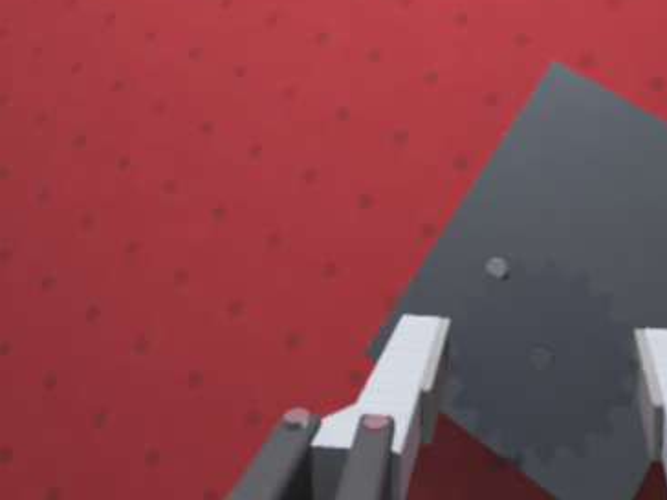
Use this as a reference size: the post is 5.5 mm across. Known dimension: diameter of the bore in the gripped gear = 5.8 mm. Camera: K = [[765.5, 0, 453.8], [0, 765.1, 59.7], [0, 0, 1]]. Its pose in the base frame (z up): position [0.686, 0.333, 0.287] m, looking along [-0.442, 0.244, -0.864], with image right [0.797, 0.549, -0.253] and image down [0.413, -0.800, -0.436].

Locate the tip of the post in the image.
(496, 268)
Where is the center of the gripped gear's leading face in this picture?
(539, 357)
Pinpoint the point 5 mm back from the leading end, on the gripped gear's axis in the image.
(539, 357)
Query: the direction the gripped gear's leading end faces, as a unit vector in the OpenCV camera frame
[0.10, 0.37, 0.93]
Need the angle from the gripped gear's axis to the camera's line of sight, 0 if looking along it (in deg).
0°
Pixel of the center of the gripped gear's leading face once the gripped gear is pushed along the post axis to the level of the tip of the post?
(540, 357)
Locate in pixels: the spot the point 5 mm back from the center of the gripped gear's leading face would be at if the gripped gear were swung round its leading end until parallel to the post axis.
(539, 357)
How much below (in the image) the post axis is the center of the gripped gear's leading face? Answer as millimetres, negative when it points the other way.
23
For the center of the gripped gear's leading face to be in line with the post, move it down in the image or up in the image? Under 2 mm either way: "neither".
Up
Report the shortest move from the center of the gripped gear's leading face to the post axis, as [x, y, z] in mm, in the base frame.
[-21.4, 12.7, 3.6]
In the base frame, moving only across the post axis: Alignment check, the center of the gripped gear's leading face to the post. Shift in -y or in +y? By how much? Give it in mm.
+y, 13 mm
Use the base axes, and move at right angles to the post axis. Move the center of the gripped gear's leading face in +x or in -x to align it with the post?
-x
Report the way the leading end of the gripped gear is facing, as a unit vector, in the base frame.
[-0.17, -0.01, -0.98]
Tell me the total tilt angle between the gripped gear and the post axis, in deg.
1°
